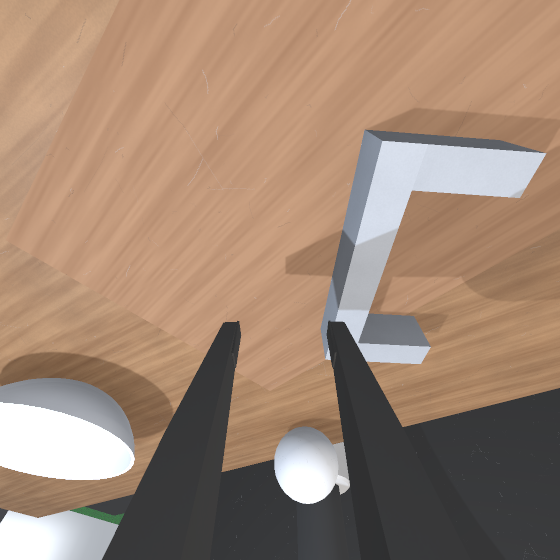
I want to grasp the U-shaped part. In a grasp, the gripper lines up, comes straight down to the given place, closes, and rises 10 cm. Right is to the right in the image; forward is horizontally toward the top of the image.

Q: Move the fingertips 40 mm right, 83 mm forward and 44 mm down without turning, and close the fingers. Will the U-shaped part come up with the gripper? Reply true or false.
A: false

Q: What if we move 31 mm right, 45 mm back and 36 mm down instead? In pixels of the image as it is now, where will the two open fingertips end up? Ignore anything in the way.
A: (294, 335) and (357, 335)

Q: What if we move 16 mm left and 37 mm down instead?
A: (223, 285) and (295, 285)
